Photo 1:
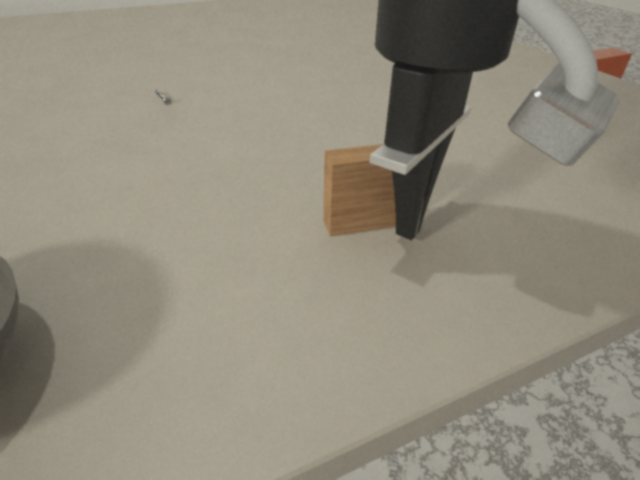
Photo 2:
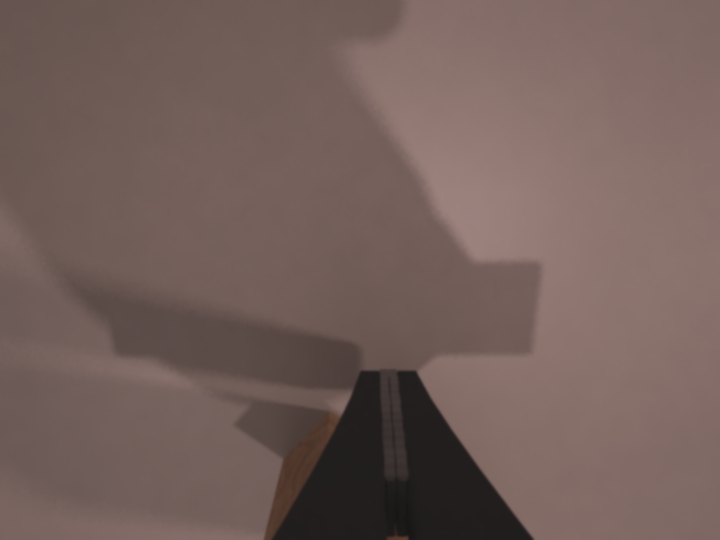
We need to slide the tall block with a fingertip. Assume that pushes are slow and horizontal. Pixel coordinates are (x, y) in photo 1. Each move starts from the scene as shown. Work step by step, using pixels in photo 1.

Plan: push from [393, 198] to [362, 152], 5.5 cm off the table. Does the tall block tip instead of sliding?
Center of mass: [365, 190]
The push is 5.5 cm up, and the edge of the base is 1.1 cm past the center of mass.
Tipping takes table friction over about 0.2, and most tables have more.
Answer: Yes.

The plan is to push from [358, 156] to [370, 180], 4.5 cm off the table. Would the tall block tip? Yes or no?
Center of mass: [365, 190]
The push is 4.5 cm up, and the edge of the base is 1.1 cm past the center of mass.
Tipping takes table friction over about 0.2, and most tables have more.
Answer: Yes

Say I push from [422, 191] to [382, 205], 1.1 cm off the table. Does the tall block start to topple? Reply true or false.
Center of mass: [365, 190]
The push is 1.1 cm up, and the edge of the base is 2.6 cm past the center of mass.
Tipping takes table friction over about 2.4, and most tables have less.
Answer: false

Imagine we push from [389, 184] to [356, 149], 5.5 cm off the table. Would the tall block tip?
Center of mass: [365, 190]
The push is 5.5 cm up, and the edge of the base is 1.1 cm past the center of mass.
Tipping takes table friction over about 0.2, and most tables have more.
Answer: Yes
